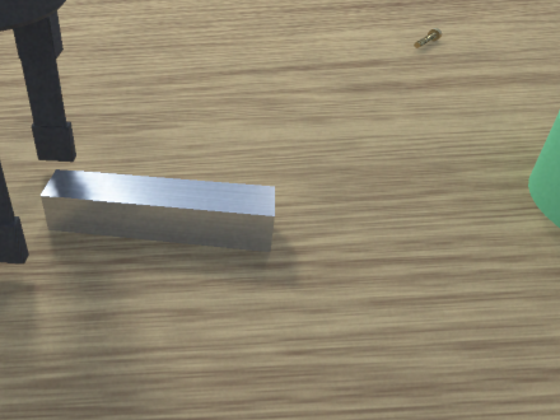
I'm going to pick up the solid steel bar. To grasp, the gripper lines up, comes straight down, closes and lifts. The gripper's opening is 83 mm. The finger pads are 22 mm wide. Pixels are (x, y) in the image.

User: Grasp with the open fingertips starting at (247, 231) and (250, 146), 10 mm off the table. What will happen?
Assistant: A finger hits the solid steel bar on the way in.
